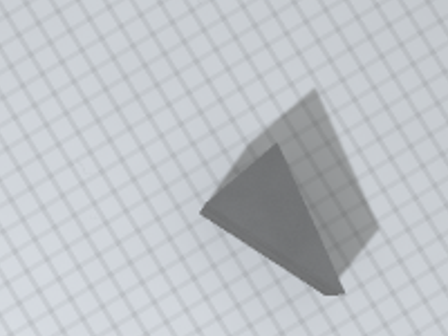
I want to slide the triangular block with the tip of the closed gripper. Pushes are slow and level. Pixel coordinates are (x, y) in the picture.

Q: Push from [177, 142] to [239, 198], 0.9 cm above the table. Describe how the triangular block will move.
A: It slides along with almost no turn.
